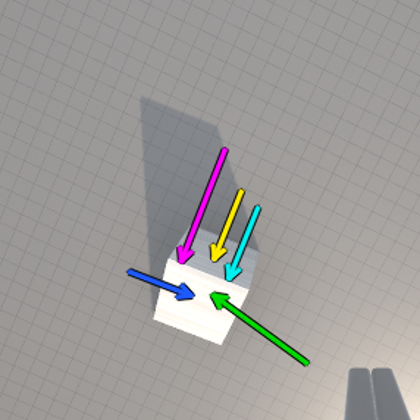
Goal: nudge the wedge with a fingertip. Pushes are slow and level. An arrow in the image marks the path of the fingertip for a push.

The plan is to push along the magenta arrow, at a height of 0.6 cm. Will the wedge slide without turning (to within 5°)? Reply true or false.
false
